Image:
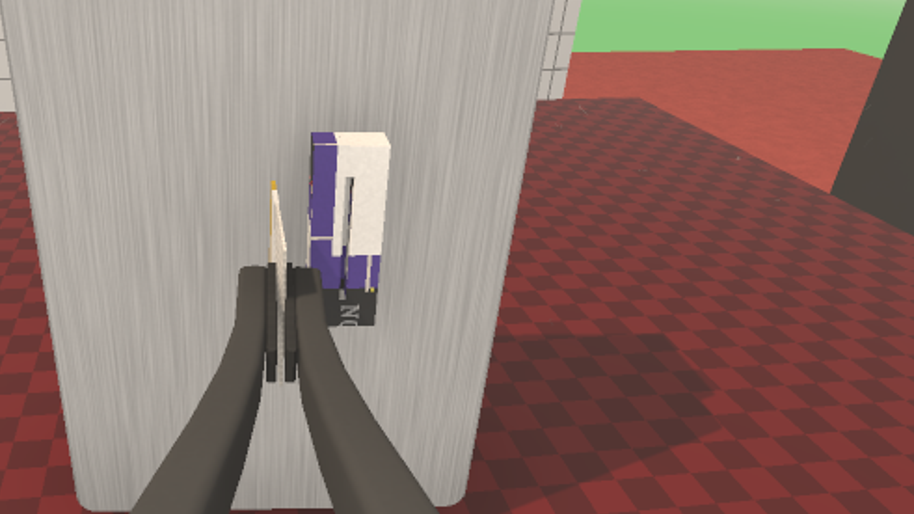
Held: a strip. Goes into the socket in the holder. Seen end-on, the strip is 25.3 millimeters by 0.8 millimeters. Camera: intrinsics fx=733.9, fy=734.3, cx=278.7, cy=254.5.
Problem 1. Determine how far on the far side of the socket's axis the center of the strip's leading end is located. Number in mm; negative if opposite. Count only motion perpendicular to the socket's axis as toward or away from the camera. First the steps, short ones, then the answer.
Leading end at (271, 243), socket at (346, 241)
Gap along the axis ≈ 0.8 mm
Pushed straight in, it lands at (271, 241)
Its miss has a component of 11.7 px nearer to the camera
Scale that way ≈ 4.73 px/mm
Offset = 11.7 / 4.73 = 2.5 mm
Final answer: -2.5

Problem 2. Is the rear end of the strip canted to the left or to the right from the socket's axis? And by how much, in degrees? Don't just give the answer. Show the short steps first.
Leading end at (271, 243)
20 mm back along its center line: (279, 300)
If it were straight, that would be at (274, 299)
The difference has a component of 4.9 px to the right
At about 6.14 px/mm, that's 4.9 / 6.14 = 0.8 mm
Its rear end leans asin(0.8 / 20) = 2° that way, so its leading end points to the left
Final answer: right, 2°
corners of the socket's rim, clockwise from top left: (346, 178), (354, 178), (345, 300), (339, 300)
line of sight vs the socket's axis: 28°
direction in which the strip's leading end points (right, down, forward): [-0.08, -0.48, 0.87]
